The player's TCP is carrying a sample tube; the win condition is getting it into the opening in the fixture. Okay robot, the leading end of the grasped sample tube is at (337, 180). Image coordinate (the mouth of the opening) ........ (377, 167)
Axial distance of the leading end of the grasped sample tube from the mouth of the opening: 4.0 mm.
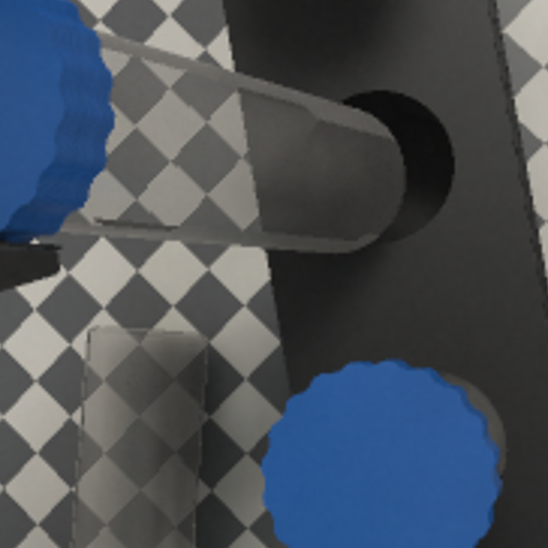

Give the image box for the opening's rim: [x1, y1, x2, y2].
[301, 90, 454, 243]
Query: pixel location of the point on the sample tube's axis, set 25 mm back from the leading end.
(281, 169)
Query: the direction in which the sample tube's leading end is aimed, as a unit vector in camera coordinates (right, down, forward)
[0.47, 0.00, 0.89]
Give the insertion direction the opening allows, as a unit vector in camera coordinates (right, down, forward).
[0.25, 0.02, 0.97]
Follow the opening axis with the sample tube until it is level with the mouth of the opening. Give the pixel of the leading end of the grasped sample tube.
(341, 182)
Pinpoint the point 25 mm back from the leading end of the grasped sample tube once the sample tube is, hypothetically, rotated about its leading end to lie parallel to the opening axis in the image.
(313, 165)
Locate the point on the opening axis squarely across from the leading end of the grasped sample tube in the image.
(374, 164)
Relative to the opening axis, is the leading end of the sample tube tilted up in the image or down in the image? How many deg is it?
1° up
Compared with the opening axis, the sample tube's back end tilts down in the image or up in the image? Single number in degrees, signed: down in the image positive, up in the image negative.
1
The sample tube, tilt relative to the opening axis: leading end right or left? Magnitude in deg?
13° right
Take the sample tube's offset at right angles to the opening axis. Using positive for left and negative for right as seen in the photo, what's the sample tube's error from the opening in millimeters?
+6.7 mm
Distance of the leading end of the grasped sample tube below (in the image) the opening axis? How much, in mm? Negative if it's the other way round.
2.7
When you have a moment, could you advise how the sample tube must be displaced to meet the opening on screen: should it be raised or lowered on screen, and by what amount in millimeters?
Raised, 2.7 mm
